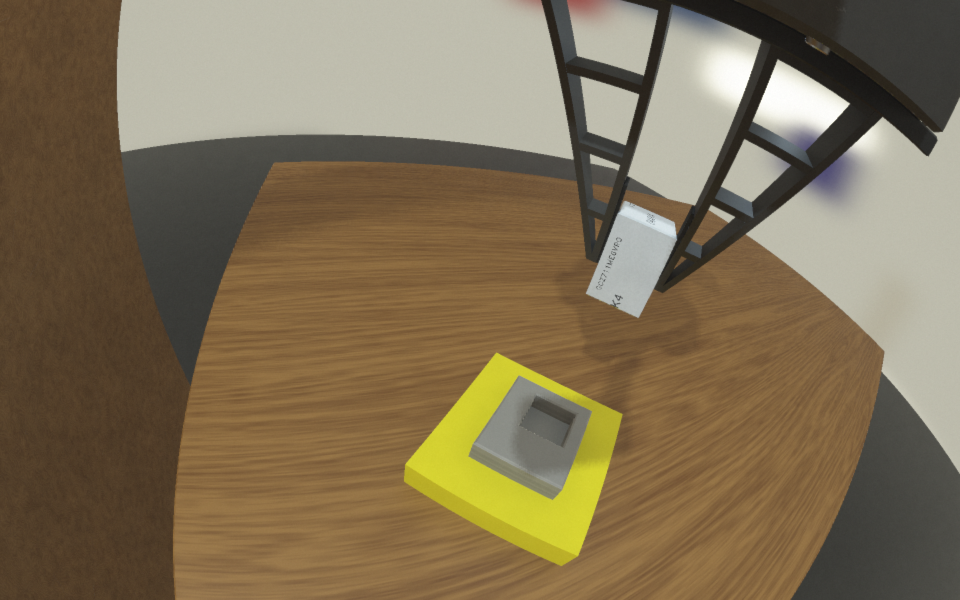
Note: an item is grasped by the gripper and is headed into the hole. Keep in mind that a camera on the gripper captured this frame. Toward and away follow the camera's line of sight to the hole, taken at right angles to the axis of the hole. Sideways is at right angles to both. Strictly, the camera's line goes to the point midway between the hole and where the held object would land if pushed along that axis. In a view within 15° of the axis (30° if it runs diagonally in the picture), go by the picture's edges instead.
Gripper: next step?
It's lined up and straight, so guide it straight in.
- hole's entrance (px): (549, 419)
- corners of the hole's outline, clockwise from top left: (536, 394), (576, 413), (563, 446), (519, 424)
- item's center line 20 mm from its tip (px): (636, 248)
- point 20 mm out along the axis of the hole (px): (563, 394)
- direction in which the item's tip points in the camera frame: [-0.19, 0.81, 0.56]
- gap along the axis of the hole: 77.6 mm
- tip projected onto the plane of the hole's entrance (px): (550, 419)
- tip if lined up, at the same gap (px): (614, 294)
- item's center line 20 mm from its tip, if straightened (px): (636, 248)
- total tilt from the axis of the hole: 0°
